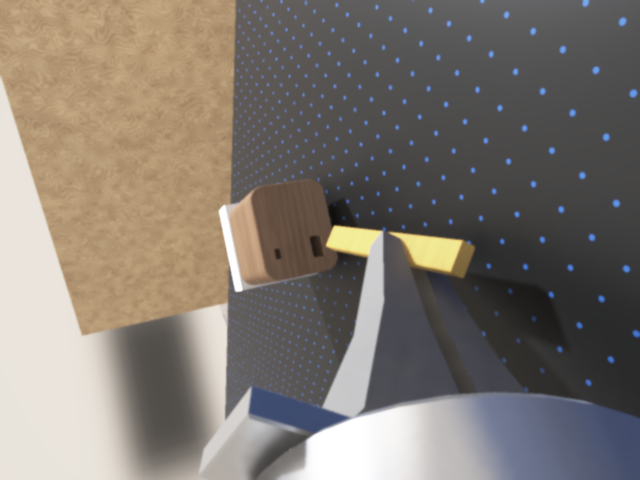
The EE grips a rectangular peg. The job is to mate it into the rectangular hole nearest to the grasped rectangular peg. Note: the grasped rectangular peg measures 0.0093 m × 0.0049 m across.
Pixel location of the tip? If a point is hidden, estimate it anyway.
(335, 238)

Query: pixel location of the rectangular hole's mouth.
(317, 246)

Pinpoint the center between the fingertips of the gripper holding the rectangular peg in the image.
(401, 247)

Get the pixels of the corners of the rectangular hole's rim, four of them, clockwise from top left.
(310, 236), (320, 234), (324, 255), (314, 257)

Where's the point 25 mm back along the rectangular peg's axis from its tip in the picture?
(364, 243)

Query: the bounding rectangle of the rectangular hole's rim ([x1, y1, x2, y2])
[310, 234, 324, 257]

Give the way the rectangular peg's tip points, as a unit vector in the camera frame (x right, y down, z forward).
[-0.41, -0.08, 0.91]

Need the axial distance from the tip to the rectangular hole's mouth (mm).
21.1

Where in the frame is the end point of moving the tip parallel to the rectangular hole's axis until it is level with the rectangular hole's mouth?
(316, 244)

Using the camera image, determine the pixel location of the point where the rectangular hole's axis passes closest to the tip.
(335, 240)

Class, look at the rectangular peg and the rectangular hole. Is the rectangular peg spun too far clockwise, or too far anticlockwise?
clockwise

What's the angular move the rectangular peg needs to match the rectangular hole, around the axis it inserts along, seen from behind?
33 degrees counterclockwise

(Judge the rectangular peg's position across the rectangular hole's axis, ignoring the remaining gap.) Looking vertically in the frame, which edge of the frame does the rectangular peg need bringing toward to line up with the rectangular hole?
The bottom edge

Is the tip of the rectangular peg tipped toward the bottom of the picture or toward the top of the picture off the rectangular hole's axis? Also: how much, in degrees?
12 degrees up
